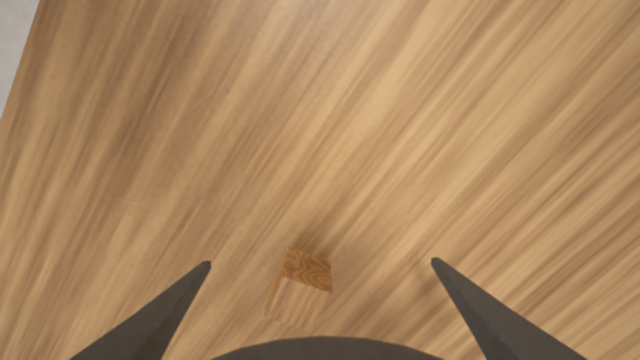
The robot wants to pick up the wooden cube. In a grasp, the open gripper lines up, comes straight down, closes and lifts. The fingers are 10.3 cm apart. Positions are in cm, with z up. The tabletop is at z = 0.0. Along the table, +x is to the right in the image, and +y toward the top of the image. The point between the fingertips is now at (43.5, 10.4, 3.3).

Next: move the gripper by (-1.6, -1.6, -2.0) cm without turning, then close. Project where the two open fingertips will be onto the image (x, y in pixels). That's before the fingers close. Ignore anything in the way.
(200, 267) and (384, 264)

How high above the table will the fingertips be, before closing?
1.3 cm

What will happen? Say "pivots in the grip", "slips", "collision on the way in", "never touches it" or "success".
slips

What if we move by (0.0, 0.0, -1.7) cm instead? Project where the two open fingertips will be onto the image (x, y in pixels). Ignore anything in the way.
(223, 244) and (417, 241)

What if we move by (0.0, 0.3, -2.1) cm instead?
(225, 235) and (415, 232)

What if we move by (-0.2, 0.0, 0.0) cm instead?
(206, 264) and (426, 260)

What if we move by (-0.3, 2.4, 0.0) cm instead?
(196, 216) and (430, 213)

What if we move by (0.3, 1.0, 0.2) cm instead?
(212, 246) and (441, 243)

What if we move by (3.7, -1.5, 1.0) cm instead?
(289, 306) and (518, 302)

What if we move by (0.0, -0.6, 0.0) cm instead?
(212, 275) and (429, 272)
